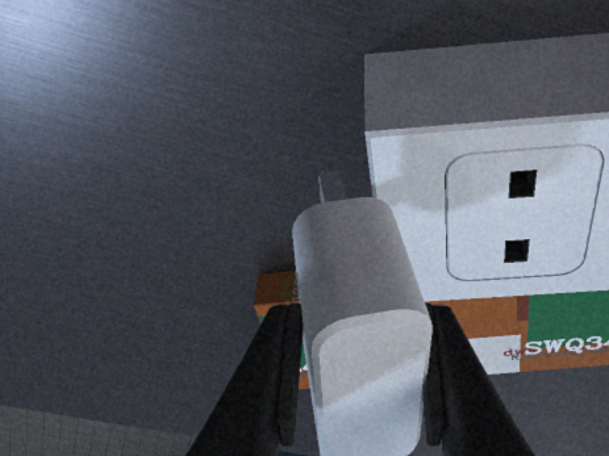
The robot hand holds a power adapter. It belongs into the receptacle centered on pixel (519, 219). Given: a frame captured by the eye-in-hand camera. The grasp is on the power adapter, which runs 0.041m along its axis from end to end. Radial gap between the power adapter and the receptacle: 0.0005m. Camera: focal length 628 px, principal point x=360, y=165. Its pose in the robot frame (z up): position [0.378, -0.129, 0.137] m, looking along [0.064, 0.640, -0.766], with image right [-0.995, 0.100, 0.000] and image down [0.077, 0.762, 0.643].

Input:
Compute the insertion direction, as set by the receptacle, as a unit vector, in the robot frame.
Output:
[0.00, 0.00, -1.00]

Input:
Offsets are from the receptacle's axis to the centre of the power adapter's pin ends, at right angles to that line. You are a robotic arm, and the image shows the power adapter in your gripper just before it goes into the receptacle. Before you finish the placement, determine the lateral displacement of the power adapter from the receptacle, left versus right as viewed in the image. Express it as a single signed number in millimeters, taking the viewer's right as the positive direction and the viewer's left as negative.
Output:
-40.8 mm

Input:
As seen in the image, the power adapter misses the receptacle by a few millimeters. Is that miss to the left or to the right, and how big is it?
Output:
To the left, 40.8 mm

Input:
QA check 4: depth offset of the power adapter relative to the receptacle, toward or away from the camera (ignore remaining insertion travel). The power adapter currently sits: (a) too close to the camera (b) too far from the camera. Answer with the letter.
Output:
a

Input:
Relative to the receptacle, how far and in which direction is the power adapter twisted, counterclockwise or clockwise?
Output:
It's twisted 6° clockwise.

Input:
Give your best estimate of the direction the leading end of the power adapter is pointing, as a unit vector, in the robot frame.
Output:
[0.20, 0.00, -0.98]

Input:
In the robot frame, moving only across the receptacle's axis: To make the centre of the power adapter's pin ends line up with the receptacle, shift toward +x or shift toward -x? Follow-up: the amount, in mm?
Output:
41.7 mm -x

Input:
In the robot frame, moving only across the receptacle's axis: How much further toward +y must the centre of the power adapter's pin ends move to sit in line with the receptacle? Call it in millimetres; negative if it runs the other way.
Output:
15.3

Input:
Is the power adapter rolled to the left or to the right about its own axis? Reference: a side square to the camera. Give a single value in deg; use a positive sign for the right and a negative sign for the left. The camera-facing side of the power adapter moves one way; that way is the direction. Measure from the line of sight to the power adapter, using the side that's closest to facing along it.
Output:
8

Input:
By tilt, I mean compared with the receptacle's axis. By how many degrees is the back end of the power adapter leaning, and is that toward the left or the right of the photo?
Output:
11°, toward the right.

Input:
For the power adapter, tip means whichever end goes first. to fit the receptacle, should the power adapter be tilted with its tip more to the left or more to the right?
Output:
right
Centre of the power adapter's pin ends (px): x=330, y=223
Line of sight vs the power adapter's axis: 45 deg
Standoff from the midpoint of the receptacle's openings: 12.3 mm
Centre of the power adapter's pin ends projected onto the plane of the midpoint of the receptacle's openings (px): x=332, y=183
